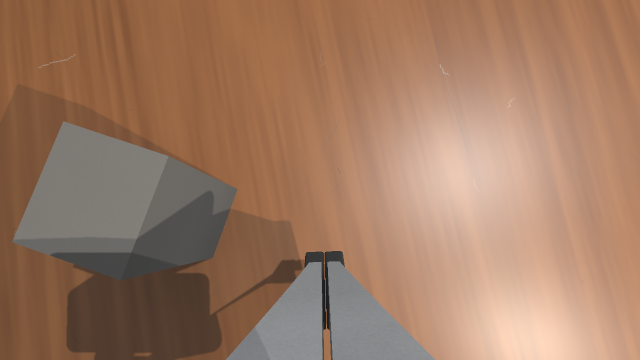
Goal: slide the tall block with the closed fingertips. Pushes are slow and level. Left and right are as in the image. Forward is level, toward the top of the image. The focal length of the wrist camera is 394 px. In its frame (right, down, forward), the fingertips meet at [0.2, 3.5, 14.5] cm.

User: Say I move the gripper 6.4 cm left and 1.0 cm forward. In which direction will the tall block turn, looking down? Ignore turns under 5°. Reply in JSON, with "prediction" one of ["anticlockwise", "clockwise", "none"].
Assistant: {"prediction": "clockwise"}

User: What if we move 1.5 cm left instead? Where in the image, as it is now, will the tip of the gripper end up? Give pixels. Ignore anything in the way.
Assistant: [283, 274]

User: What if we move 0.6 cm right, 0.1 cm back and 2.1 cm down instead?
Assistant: [338, 272]
